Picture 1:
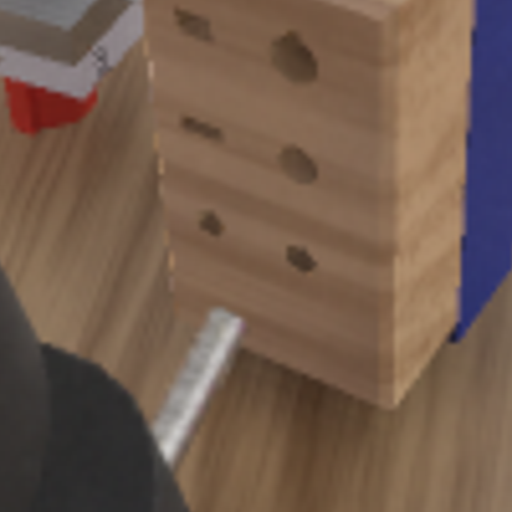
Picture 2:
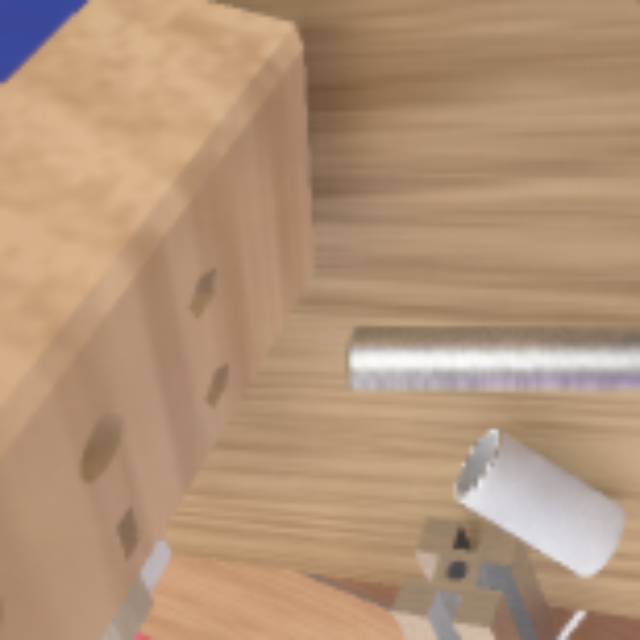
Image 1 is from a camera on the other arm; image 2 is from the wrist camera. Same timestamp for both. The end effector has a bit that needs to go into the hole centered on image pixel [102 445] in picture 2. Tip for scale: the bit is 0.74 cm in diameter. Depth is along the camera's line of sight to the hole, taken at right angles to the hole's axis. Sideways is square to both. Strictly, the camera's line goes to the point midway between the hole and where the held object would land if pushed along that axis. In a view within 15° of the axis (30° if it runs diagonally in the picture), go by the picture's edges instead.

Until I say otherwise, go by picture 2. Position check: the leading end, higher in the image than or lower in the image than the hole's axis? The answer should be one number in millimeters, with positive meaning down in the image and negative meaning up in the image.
-15.9
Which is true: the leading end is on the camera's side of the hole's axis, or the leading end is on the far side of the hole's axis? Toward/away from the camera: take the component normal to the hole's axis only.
far side
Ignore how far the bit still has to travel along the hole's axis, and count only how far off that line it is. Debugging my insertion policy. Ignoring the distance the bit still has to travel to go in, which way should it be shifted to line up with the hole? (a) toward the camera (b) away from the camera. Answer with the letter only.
a
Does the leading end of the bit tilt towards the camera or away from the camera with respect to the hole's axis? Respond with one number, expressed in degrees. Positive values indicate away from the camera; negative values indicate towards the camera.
-3
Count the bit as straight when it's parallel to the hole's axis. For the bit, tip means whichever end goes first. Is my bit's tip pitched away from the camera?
No.
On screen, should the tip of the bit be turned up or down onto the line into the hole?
up
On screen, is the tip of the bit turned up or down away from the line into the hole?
down
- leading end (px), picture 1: [229, 318]
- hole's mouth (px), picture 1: [297, 165]
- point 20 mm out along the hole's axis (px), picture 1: [229, 240]
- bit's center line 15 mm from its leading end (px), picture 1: [189, 397]
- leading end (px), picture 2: [349, 359]
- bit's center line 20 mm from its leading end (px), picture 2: [526, 359]
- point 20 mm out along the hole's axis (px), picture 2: [286, 502]
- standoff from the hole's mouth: 18.5 mm
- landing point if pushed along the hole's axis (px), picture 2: [199, 314]
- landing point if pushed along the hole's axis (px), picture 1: [289, 248]
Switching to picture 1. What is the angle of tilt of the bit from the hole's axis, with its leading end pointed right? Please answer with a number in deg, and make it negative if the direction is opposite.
-13
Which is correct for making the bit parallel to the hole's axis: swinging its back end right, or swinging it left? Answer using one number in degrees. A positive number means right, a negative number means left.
-13
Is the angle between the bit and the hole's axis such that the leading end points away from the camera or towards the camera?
towards
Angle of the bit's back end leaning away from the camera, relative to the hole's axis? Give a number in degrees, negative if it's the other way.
11
